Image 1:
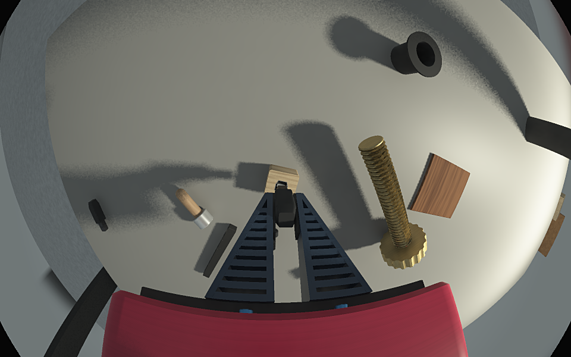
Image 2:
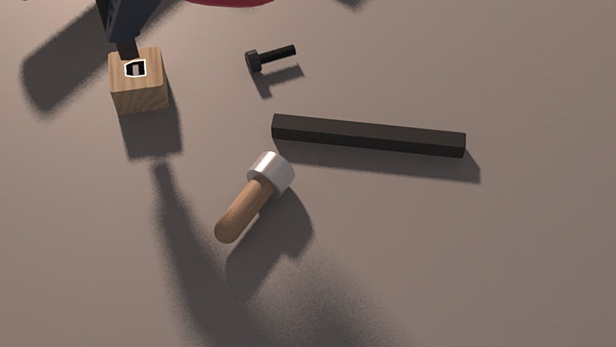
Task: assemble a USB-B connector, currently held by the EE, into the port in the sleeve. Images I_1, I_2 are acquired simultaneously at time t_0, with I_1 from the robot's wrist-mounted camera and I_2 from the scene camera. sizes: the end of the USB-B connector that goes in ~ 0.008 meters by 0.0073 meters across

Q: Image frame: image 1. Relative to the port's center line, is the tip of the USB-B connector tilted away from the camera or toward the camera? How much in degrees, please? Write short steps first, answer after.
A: If it were straight, the USB-B connector would be seen about 24° from end-on
It's seen about 24° from end-on
Its back end leans 24 - 24 = 0°
So: 0°
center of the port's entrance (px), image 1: [281, 186]
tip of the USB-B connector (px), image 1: [282, 190]
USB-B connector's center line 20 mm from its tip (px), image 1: [283, 203]
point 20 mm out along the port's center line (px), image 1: [282, 198]
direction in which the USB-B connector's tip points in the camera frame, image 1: [-0.07, -0.35, 0.93]
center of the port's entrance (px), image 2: [135, 68]
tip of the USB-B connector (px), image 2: [128, 53]
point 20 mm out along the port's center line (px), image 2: [125, 33]
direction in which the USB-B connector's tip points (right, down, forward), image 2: [0.01, 0.59, 0.81]
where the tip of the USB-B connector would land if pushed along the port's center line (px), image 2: [133, 69]
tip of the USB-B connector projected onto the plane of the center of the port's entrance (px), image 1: [281, 185]

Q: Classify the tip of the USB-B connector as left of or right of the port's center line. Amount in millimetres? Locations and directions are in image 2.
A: left, 0.9 mm

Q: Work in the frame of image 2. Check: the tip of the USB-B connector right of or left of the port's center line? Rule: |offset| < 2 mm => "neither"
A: neither

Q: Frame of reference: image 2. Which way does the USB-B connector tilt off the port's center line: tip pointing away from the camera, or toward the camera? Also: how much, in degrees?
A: toward, 1°
